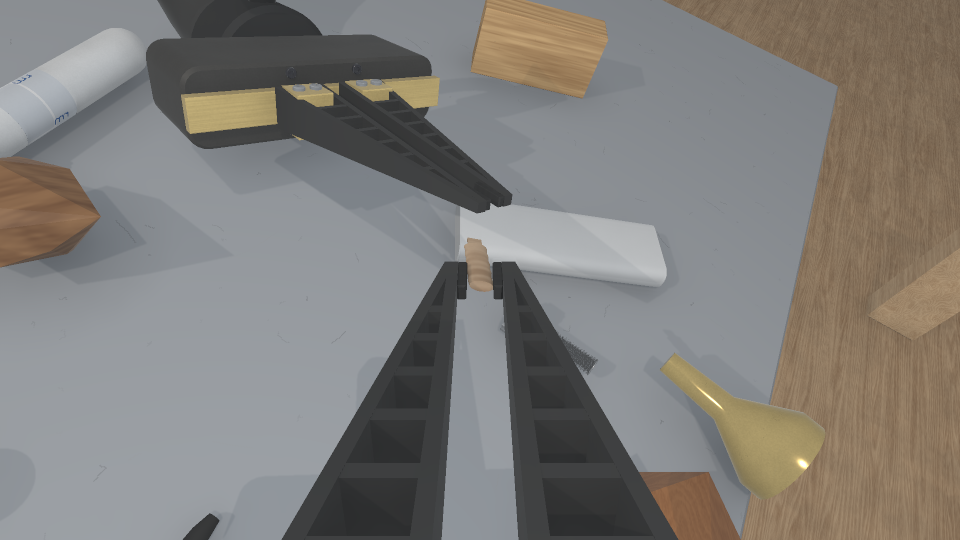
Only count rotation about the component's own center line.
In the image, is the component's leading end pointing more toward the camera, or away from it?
Away
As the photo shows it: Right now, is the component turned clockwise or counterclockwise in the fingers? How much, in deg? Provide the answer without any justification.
Clockwise, 13°
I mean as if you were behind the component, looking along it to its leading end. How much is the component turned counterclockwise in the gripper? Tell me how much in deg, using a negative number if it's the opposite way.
-13
